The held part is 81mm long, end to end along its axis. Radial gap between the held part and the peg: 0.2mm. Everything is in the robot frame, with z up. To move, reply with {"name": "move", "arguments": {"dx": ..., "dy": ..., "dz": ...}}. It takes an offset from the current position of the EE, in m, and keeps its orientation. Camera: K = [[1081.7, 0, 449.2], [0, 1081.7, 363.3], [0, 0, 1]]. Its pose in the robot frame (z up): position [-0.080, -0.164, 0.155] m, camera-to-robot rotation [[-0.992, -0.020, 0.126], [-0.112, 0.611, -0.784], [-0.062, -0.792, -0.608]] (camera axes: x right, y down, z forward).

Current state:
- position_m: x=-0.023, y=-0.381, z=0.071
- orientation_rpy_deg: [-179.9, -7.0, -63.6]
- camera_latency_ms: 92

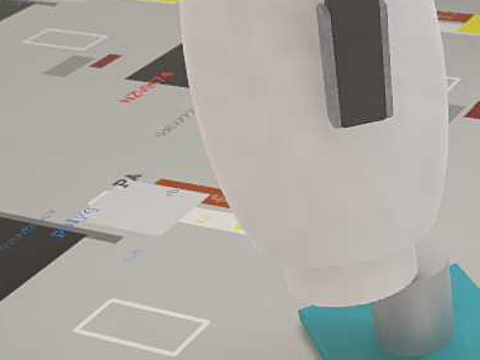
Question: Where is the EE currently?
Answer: x=-0.023, y=-0.381, z=0.071

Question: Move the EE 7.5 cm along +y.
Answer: {"name": "move", "arguments": {"dx": 0.000, "dy": 0.075, "dz": 0.000}}

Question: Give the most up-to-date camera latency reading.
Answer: 92 ms
